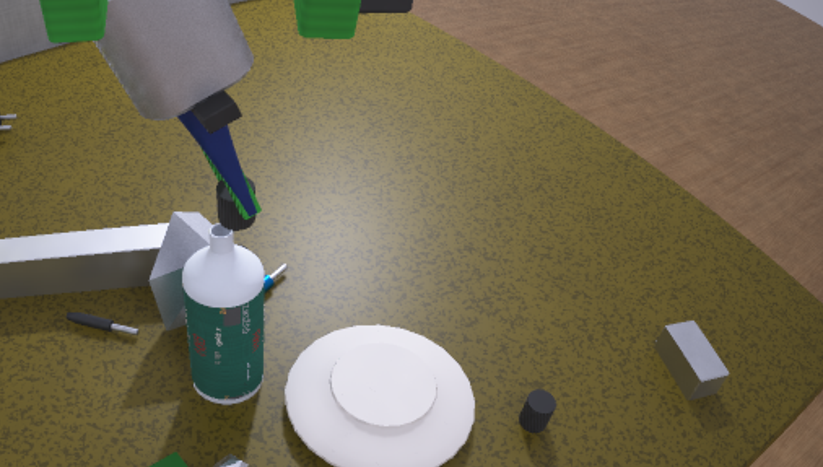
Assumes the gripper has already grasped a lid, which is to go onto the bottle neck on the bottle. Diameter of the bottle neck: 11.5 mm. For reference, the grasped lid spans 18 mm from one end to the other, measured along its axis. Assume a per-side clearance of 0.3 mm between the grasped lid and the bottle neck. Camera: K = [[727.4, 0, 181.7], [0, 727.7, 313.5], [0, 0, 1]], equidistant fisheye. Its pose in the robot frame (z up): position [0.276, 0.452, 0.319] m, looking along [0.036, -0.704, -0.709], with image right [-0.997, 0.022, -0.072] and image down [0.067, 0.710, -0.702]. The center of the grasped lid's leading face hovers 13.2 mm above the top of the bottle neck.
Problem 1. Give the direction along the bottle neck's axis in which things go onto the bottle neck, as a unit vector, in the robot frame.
[0.00, 0.00, -1.00]
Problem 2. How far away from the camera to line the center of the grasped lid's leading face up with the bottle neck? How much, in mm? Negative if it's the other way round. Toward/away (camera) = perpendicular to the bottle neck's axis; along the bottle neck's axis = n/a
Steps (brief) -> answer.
Leading end at (236, 217), bottle neck at (221, 230)
Gap along the axis ≈ 13.2 mm
Pushed straight on, it lands at (237, 240)
Its miss has a component of 10.3 px closer to the camera
Scale that way ≈ 1.36 px/mm
Offset = 10.3 / 1.36 = 7.6 mm
So: +7.6
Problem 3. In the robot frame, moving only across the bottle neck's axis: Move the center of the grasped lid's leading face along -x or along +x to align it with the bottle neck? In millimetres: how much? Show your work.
Move right ≈ -7.4 mm, along [-1.00, 0.05, 0.00]
Move farther from the camera ≈ 7.5 mm, along [-0.05, -1.00, 0.00]
x: -7.4 × -1.0 + 7.5 × -0.05 = 7.0 mm
So: 7.0 mm +x
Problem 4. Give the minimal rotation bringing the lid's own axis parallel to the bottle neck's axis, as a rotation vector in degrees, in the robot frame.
[7, -1, 0]
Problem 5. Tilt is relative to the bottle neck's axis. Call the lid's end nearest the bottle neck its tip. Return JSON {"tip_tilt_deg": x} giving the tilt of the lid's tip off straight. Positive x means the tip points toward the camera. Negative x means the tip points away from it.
{"tip_tilt_deg": -7}
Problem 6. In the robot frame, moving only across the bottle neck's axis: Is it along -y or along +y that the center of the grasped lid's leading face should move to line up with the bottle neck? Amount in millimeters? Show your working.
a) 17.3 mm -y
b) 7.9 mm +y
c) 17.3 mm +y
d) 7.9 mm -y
Move right ≈ -7.4 mm, along [-1.00, 0.05, 0.00]
Move farther from the camera ≈ 7.5 mm, along [-0.05, -1.00, 0.00]
y: -7.4 × 0.05 + 7.5 × -1.0 = -7.9 mm
So: d
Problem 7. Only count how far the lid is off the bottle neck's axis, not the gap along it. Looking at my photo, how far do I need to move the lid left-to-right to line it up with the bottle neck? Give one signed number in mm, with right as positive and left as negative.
-7.4 mm
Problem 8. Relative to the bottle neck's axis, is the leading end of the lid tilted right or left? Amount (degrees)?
0°
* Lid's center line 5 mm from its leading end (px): (236, 209)
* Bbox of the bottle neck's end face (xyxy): [208, 222, 233, 238]
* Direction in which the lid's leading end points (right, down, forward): [0.08, 0.60, 0.79]
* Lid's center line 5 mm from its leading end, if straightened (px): (236, 208)
